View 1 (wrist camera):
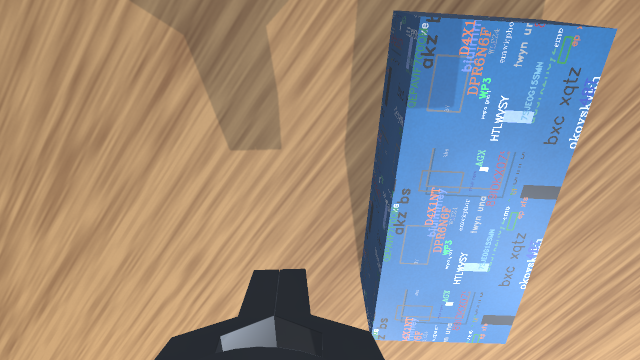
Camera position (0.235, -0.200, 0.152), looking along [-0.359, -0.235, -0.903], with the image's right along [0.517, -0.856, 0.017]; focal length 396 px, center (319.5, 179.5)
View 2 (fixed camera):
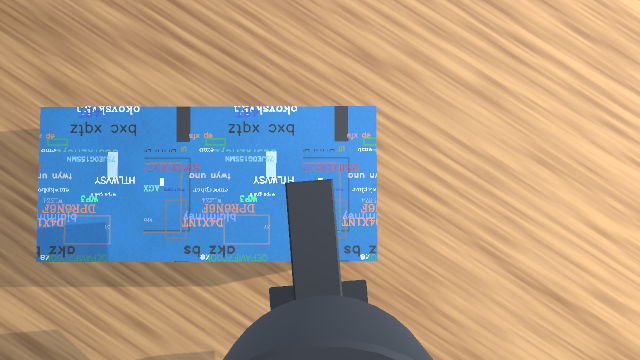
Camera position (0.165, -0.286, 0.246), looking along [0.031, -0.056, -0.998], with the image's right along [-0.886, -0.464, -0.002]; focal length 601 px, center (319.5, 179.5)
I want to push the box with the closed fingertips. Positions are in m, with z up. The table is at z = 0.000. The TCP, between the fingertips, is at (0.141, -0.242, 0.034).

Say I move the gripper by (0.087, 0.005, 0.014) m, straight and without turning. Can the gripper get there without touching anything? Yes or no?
Yes
